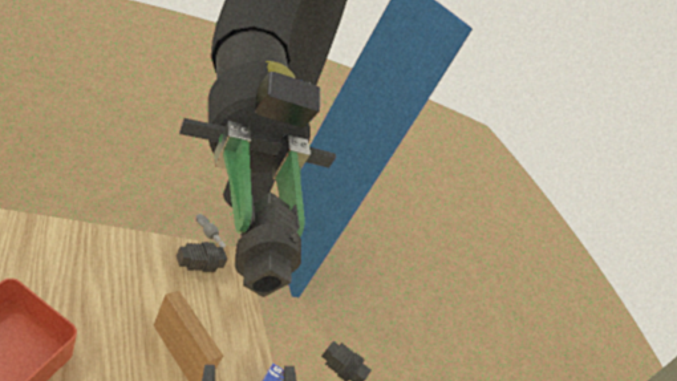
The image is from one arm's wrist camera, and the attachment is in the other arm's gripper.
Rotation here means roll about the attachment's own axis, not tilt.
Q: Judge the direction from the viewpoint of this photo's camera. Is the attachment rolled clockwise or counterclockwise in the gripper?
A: clockwise

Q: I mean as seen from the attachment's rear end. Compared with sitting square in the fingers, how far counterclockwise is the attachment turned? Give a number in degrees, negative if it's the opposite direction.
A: 23

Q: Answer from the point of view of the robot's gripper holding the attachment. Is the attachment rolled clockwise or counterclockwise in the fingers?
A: counterclockwise
